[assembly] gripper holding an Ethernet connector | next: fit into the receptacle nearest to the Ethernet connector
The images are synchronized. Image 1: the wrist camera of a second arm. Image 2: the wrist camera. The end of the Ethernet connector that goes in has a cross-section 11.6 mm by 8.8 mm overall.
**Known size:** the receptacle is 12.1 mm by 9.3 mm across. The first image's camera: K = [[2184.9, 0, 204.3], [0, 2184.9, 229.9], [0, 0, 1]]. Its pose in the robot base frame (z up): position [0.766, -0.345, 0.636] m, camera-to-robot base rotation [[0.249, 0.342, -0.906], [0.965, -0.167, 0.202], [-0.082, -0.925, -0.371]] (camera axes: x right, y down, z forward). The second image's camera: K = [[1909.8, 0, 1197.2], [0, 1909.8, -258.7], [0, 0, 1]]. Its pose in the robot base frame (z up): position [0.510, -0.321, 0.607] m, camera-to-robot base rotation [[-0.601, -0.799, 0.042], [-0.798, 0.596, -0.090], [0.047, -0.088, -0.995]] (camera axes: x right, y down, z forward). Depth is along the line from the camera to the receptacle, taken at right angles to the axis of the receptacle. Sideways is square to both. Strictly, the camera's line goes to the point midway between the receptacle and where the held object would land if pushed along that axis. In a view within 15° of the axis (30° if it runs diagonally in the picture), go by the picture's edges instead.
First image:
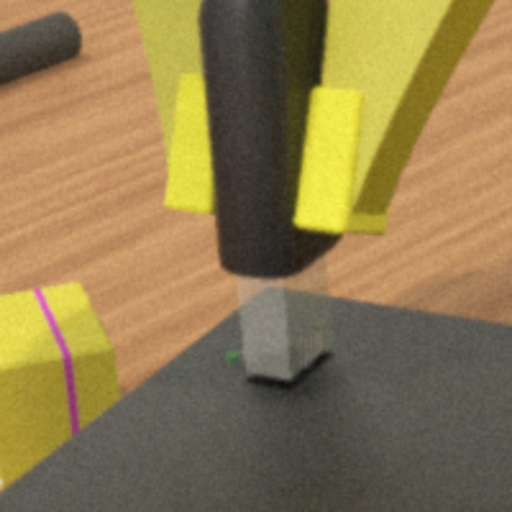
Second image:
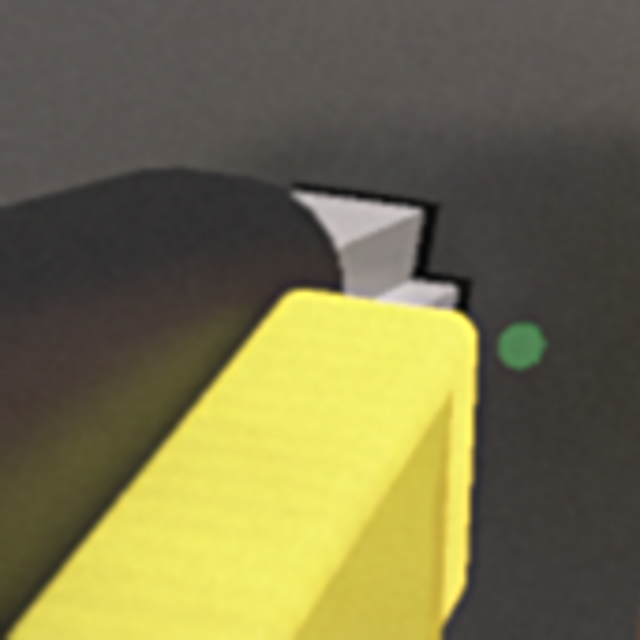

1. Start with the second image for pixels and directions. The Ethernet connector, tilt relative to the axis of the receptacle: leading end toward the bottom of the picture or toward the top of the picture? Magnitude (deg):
0 degrees
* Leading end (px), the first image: (290, 358)
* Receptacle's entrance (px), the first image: (290, 367)
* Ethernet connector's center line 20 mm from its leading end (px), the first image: (279, 216)
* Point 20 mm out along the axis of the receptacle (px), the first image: (279, 225)
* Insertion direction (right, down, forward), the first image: [0.08, 0.92, 0.37]
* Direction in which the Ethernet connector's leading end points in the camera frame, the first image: [0.08, 0.92, 0.37]
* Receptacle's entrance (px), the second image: (343, 319)
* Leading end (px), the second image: (331, 324)
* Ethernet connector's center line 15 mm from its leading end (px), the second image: (176, 407)
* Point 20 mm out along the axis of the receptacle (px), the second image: (130, 434)
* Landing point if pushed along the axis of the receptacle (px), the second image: (342, 318)
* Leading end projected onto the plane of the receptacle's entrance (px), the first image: (290, 367)
